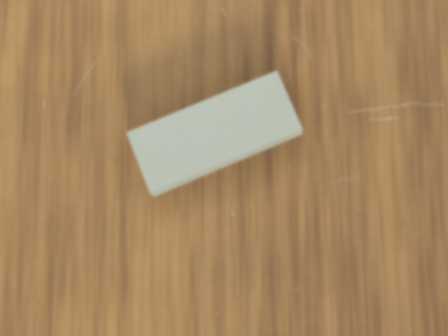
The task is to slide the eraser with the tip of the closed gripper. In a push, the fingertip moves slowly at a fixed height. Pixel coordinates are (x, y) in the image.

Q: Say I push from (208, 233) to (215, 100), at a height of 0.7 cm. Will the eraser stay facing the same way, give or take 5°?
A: No.
